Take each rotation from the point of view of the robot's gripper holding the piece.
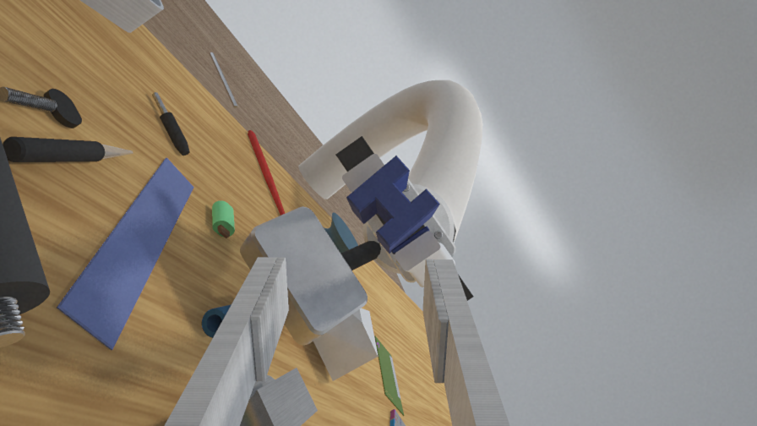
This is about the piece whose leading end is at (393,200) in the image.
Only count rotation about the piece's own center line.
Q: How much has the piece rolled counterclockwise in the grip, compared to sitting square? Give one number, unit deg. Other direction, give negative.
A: -6.8
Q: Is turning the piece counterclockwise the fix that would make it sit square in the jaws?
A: Yes
